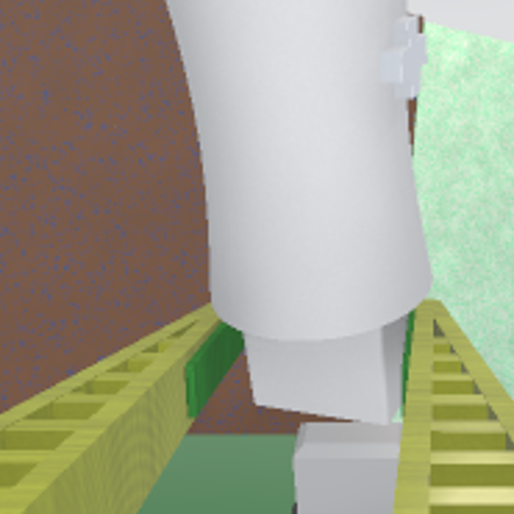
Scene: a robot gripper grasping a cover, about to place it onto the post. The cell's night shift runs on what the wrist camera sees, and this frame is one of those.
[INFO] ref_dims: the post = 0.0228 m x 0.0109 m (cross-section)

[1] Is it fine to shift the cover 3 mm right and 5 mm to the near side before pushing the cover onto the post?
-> Not yet. That move goes the wrong way. Swing the cover's rear end 2.7° right, pivoting on its leading end. Twist it 17.5° counterclockwise, as seen from its rear end. Shift the cover 3 mm right and 5 mm to the far side. Then slide it straight on.
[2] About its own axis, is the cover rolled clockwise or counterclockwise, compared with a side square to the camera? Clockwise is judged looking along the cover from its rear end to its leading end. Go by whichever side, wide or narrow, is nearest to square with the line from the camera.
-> Clockwise
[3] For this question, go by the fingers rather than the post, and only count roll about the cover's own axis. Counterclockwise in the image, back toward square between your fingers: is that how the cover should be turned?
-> Yes
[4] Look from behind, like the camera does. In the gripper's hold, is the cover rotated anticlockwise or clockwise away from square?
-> It's rotated clockwise by 17.5 degrees.
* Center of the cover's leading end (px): (335, 392)
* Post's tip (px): (352, 432)
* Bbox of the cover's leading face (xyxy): [252, 361, 416, 427]
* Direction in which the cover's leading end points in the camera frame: [0.04, 0.88, 0.47]
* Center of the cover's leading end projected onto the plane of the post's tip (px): (339, 449)
